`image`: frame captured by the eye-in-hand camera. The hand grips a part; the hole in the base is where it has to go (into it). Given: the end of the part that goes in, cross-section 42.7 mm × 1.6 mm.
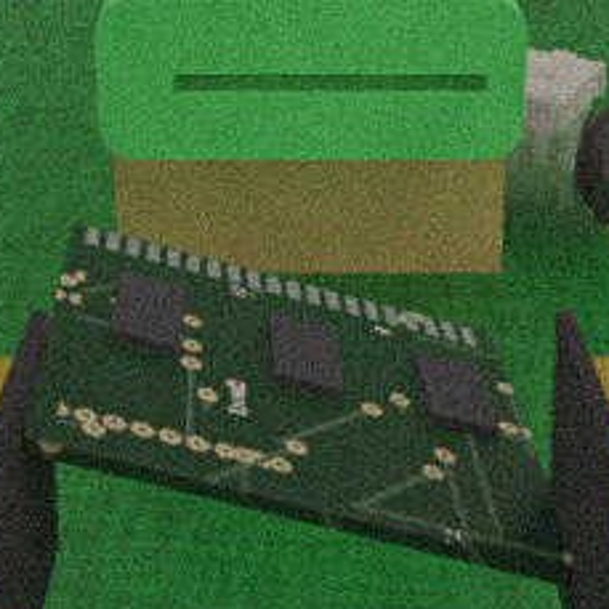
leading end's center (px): (283, 285)
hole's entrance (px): (330, 83)
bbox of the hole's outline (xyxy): [174, 75, 486, 92]
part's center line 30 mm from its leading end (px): (302, 462)
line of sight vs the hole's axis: 22 degrees
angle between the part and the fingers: 4 degrees
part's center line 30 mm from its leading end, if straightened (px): (277, 487)
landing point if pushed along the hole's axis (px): (288, 64)

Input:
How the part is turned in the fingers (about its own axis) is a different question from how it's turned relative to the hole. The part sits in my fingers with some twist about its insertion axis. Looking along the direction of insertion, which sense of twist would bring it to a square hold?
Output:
Counterclockwise

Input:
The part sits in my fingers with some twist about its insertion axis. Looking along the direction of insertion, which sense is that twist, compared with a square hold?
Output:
Clockwise

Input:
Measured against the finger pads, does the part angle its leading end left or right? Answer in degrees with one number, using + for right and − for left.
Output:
-4

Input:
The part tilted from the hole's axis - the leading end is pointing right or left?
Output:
left

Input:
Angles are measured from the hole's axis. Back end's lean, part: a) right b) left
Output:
a

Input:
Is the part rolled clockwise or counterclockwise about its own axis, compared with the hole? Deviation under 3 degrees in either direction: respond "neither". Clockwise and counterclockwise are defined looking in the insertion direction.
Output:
clockwise

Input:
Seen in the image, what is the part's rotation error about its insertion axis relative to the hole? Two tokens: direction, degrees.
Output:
clockwise 18

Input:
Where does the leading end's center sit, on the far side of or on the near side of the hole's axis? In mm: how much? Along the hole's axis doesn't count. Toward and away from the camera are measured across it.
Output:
near side, 3 mm

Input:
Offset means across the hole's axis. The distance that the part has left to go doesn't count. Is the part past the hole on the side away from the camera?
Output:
No

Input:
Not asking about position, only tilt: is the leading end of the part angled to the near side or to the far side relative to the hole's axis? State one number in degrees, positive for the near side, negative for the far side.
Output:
-4
